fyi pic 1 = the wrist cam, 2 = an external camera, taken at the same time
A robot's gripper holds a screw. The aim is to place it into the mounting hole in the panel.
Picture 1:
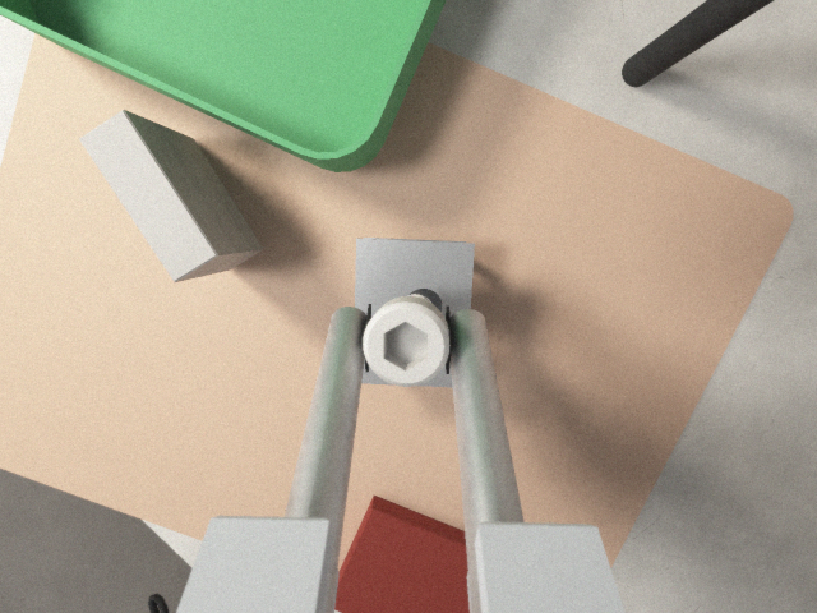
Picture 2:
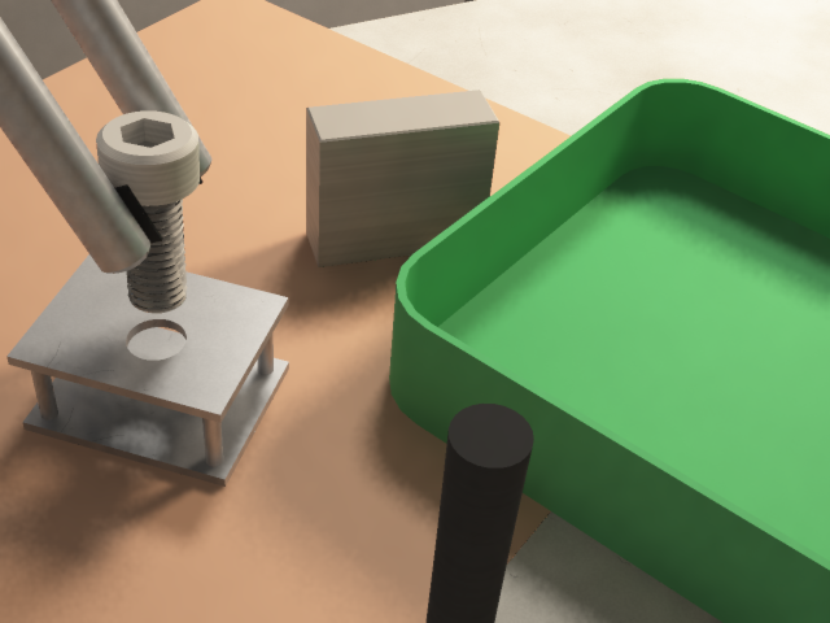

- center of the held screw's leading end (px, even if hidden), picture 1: (415, 313)
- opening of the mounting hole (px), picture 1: (423, 307)
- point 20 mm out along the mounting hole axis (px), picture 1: (424, 317)
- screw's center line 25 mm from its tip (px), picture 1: (411, 326)
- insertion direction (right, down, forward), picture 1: [0.01, -0.15, 0.99]
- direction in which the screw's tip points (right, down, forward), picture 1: [0.07, -0.14, 0.99]
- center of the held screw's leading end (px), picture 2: (157, 296)
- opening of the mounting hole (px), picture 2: (156, 339)
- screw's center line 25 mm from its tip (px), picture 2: (153, 221)
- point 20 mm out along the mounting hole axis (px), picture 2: (150, 285)
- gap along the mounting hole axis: 1.32 cm
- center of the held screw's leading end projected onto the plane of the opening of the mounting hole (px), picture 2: (161, 331)
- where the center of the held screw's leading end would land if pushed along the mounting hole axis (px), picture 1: (415, 307)

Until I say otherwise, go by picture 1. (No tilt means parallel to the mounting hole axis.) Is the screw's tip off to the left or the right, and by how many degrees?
The right, 4°

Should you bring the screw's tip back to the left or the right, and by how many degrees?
The left, 4°

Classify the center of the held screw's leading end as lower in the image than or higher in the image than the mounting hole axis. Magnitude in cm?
0.02 cm higher

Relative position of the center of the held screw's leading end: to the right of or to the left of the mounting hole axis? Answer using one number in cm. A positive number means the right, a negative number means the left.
-0.33
